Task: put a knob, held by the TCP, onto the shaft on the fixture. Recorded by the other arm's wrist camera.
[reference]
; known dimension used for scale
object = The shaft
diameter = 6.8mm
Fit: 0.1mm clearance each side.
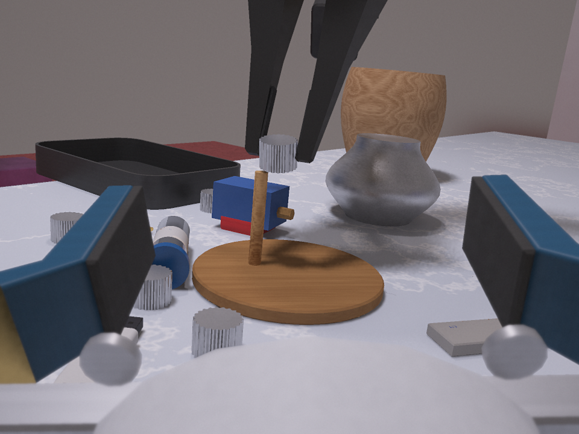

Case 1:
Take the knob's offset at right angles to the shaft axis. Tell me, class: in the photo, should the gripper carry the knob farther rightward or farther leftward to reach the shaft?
It should carry it farther leftward.
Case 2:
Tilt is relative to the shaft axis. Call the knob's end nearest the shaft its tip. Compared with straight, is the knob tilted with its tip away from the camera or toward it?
It's tilted with its tip away from the camera.
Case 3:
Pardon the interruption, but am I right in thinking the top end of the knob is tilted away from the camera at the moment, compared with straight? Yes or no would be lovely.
No
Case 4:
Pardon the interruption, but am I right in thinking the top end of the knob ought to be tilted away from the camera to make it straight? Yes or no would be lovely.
Yes
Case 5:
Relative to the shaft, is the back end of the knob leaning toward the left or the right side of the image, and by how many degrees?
Toward the left side, 4 degrees
